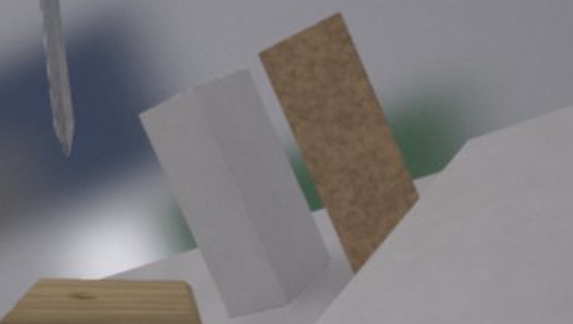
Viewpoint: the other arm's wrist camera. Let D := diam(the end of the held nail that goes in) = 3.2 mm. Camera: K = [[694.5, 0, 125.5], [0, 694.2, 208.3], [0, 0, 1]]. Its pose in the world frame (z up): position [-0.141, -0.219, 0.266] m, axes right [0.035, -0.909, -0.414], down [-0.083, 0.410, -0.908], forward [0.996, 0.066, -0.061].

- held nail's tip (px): (67, 156)
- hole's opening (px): (85, 295)
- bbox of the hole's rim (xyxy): [71, 292, 99, 298]
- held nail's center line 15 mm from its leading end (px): (56, 65)
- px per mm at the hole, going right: 5.9
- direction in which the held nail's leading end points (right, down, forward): [0.11, 0.99, 0.05]
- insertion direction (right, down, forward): [-0.01, 1.00, 0.08]
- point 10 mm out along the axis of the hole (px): (85, 237)
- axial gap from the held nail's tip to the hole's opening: 23.5 mm
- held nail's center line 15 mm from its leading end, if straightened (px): (67, 64)
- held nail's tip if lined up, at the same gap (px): (86, 156)
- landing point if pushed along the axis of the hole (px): (67, 298)
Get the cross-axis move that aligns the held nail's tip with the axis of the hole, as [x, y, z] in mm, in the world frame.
[2.7, -2.5, -1.2]
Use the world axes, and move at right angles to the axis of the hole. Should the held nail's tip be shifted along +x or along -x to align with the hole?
+x
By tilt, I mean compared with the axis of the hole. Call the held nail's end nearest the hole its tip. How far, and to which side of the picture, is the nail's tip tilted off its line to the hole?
7° to the right
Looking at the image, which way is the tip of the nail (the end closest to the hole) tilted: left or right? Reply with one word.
right
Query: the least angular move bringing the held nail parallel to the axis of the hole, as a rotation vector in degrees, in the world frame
[7, -1, 0]
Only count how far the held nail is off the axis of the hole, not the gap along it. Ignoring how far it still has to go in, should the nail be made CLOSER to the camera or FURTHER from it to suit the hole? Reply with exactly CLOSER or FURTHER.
FURTHER
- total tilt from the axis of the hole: 7 deg
